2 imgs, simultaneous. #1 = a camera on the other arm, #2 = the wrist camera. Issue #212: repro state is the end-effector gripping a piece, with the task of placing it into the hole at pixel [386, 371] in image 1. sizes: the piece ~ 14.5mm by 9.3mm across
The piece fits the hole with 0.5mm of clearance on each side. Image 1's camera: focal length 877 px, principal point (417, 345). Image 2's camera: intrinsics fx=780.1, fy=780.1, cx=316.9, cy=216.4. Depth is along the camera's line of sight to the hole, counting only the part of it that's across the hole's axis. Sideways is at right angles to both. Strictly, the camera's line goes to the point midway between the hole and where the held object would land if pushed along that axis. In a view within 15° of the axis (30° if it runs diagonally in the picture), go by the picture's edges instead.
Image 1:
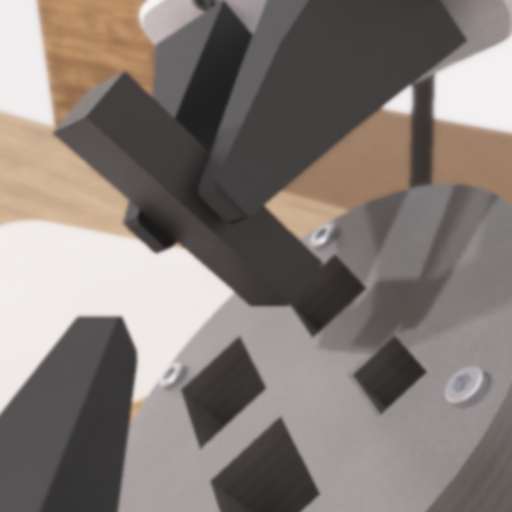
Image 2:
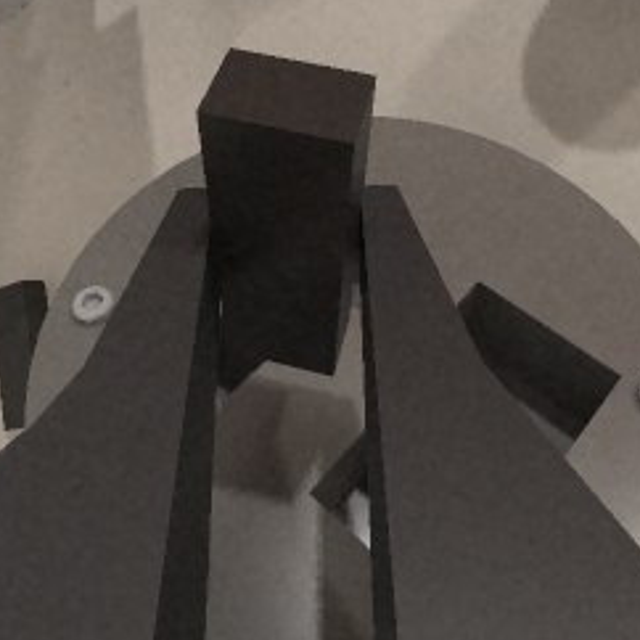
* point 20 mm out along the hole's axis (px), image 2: (195, 275)
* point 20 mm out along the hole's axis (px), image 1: (311, 295)

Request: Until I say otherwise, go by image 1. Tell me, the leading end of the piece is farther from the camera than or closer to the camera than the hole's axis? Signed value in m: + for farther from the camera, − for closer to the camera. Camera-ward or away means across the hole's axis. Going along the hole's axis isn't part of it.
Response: 0.015

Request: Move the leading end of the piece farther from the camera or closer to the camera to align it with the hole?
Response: closer

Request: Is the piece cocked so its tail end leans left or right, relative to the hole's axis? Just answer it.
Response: left

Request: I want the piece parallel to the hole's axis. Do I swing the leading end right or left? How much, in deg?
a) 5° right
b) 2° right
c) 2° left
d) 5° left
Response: c
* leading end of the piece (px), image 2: (289, 333)
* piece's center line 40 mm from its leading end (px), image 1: (102, 116)
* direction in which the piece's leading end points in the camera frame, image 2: [-0.03, 0.63, 0.77]
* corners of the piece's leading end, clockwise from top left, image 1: (278, 266), (323, 262), (294, 306), (250, 306)
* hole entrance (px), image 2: (213, 345)
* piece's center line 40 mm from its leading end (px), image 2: (288, 114)
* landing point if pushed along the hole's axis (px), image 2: (294, 391)
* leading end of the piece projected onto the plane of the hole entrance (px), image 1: (347, 347)

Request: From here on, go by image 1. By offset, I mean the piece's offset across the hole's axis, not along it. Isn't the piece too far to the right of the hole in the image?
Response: No

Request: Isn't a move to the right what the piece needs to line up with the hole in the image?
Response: Yes
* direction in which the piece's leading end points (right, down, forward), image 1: [0.61, 0.59, 0.53]

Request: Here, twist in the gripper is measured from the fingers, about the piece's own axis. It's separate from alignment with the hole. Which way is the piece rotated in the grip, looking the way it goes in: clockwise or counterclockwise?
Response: clockwise

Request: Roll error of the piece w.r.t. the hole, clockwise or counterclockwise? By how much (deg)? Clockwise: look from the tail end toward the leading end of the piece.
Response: counterclockwise, 27°

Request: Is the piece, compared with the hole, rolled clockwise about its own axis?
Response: no

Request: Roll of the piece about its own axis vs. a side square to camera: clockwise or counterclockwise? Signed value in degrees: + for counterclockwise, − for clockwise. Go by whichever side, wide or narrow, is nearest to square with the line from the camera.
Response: 22
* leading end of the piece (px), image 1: (285, 285)

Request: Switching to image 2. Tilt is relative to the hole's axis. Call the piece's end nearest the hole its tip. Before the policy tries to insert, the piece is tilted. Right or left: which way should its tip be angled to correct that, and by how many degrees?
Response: Right, 3 degrees

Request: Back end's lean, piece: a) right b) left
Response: a
